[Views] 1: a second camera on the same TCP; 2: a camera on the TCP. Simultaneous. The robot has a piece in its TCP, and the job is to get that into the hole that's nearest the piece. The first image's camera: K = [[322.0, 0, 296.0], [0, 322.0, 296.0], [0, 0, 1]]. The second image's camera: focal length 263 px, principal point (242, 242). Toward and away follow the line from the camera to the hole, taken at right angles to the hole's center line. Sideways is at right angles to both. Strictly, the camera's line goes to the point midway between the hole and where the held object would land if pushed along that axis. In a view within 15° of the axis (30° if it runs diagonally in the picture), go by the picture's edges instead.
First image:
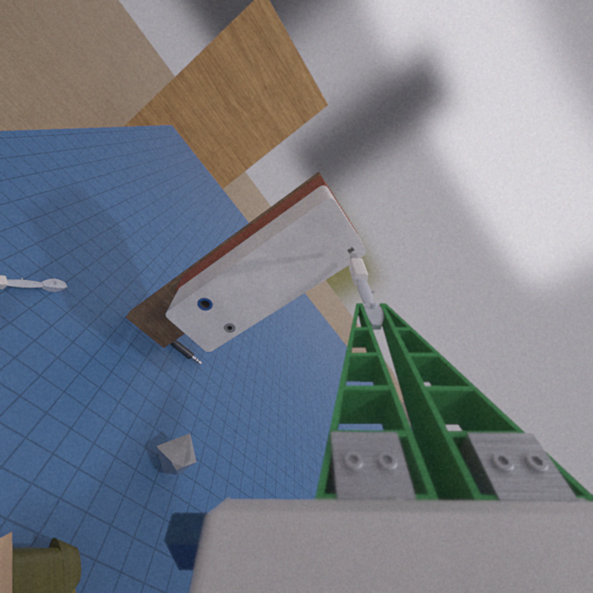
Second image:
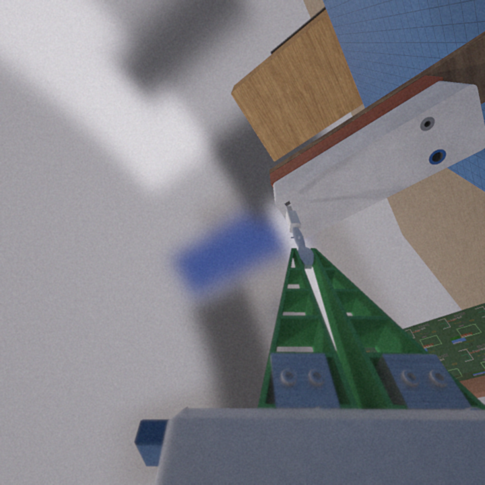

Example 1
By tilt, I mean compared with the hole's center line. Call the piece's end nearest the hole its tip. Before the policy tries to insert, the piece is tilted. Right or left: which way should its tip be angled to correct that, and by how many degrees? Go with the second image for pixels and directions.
Right, 3.4 degrees
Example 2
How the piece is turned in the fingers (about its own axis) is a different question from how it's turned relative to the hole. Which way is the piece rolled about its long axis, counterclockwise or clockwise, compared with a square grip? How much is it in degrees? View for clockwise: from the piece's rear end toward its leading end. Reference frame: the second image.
Hard to tell from this view: somewhere between 8.0° clockwise and 36.0° counterclockwise. A closer look or another angle would help.
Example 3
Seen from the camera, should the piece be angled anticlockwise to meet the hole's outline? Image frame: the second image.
Yes
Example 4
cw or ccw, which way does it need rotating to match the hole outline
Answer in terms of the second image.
ccw
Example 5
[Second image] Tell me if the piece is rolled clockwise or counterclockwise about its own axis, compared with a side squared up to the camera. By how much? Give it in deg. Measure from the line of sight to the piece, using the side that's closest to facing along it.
Hard to tell from this view: somewhere between 57.0° clockwise and 3.0° clockwise. A closer look or another angle would help.
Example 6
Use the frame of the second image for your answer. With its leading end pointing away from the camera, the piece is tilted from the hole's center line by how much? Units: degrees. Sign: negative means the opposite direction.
0.8
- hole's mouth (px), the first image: (350, 250)
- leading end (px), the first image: (352, 254)
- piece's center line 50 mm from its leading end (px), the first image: (367, 298)
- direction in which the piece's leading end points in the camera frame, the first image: [0.00, -0.54, 0.84]
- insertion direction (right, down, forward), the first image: [-0.05, -0.52, 0.85]
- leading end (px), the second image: (288, 207)
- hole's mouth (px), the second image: (287, 203)
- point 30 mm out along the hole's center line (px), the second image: (291, 222)
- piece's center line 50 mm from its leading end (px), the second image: (300, 243)
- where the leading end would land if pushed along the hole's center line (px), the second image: (287, 203)
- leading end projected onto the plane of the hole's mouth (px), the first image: (350, 250)
